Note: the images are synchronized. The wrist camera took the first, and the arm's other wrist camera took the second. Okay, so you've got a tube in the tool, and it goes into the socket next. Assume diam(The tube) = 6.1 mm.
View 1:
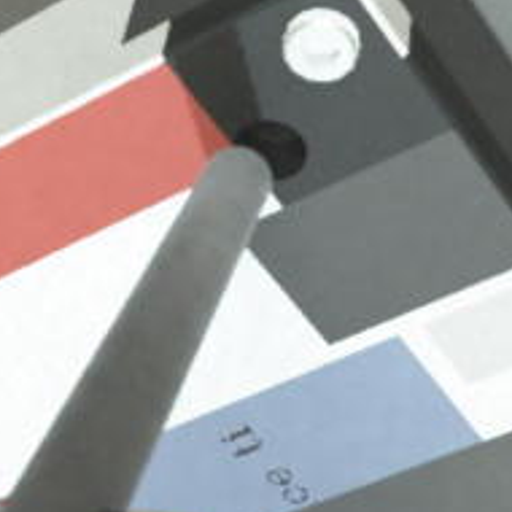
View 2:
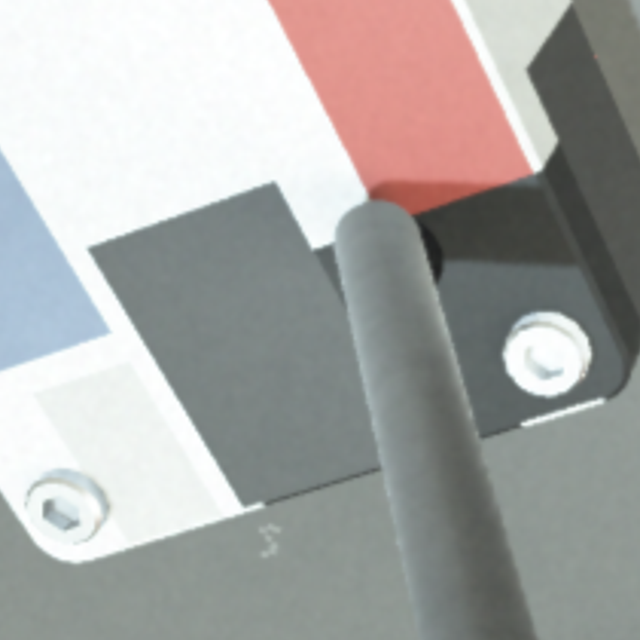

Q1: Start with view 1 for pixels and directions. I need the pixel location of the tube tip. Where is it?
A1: [237, 180]

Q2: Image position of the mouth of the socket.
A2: [269, 151]

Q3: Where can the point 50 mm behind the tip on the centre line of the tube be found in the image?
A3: [126, 393]

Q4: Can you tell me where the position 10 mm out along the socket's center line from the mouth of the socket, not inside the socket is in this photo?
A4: [257, 221]

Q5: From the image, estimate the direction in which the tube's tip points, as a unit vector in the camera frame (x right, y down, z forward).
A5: [0.11, -0.32, 0.94]

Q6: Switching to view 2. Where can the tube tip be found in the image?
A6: [376, 240]

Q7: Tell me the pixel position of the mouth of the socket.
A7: [399, 256]

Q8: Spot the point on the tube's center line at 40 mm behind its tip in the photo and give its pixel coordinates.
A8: [455, 549]

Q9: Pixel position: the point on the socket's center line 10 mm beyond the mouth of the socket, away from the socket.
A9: [359, 314]

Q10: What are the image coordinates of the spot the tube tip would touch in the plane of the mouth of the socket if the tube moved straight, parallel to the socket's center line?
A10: [389, 222]

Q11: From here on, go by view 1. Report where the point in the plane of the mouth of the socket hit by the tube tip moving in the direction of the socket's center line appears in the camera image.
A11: [242, 158]

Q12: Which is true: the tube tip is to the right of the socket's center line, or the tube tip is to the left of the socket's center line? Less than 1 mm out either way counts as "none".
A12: Left

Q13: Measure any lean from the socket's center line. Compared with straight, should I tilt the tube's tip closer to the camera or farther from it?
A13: Closer to the camera.

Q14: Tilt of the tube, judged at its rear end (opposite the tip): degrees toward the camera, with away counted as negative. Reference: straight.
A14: 22°

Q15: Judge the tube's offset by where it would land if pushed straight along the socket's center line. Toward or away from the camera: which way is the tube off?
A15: Away from the camera

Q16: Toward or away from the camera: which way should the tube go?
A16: Toward the camera
